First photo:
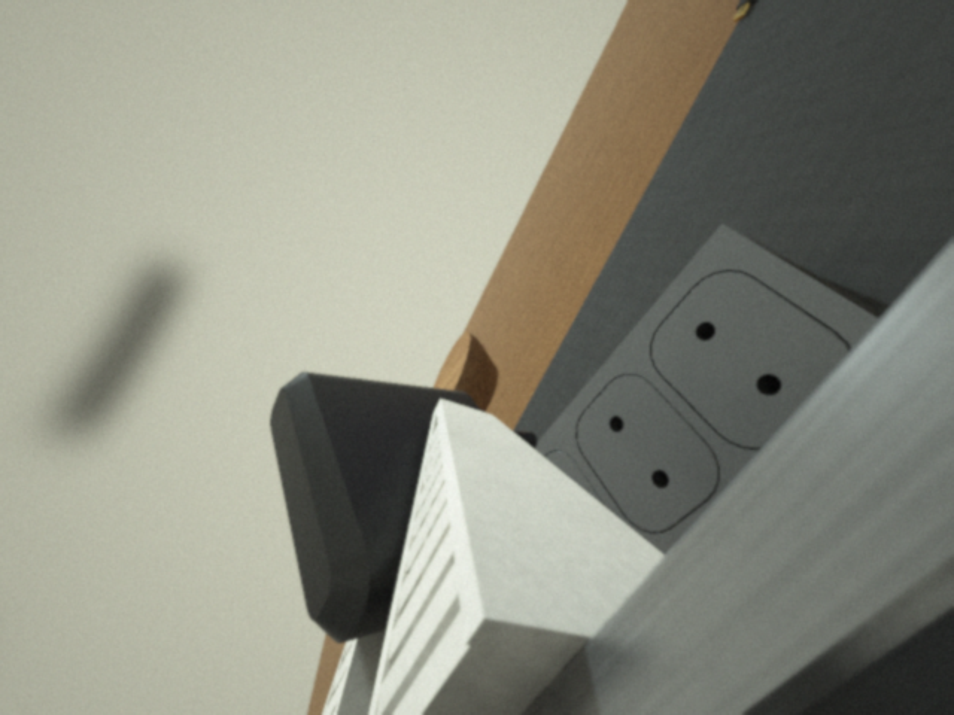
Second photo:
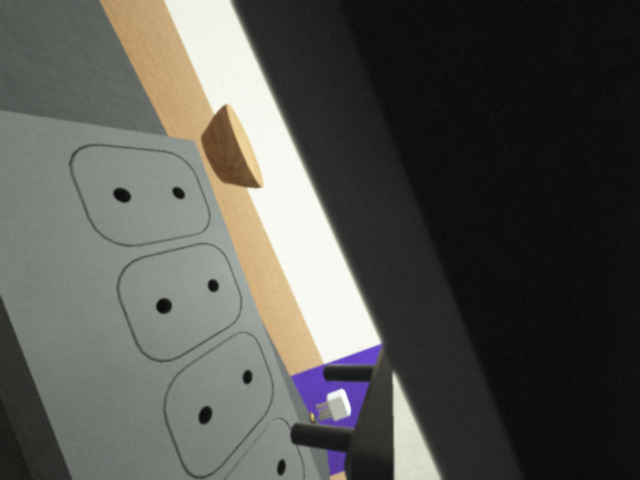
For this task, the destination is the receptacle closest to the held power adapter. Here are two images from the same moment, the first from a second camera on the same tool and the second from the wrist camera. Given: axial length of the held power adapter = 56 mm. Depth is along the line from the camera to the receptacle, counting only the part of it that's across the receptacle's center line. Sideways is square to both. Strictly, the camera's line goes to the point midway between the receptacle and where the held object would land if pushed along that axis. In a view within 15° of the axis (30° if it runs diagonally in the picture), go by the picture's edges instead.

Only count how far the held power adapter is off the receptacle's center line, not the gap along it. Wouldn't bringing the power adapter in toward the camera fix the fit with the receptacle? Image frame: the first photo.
No
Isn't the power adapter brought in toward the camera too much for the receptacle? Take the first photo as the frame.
Yes
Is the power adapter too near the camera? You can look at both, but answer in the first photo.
Yes
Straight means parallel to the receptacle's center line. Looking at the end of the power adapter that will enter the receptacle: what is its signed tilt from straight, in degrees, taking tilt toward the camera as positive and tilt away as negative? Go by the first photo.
-3°
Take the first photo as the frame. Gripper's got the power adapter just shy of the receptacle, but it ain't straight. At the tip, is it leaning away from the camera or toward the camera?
Away
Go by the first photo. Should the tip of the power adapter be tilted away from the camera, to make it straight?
No
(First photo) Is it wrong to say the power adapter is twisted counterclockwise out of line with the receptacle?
No
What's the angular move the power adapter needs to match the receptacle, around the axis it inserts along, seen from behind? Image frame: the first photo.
8 degrees clockwise
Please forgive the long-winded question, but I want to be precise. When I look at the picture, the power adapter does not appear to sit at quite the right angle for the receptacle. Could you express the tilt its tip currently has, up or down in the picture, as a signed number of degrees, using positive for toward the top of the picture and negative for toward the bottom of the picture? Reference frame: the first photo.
-3°
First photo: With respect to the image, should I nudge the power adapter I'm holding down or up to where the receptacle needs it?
up
